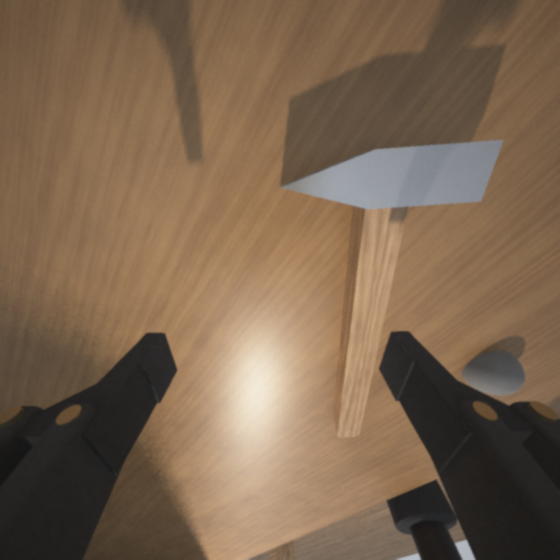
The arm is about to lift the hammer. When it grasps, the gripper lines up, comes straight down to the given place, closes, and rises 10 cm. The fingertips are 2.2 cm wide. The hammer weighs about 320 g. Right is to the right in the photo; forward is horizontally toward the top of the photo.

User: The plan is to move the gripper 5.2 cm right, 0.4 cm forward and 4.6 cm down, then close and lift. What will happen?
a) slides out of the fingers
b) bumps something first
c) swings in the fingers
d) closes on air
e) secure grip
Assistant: e

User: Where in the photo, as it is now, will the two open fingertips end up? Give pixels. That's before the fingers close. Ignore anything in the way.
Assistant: (289, 289) and (432, 289)

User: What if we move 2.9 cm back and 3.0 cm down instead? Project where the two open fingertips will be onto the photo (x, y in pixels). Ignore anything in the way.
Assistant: (206, 348) and (350, 347)

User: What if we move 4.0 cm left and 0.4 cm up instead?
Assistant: (69, 360) and (291, 358)
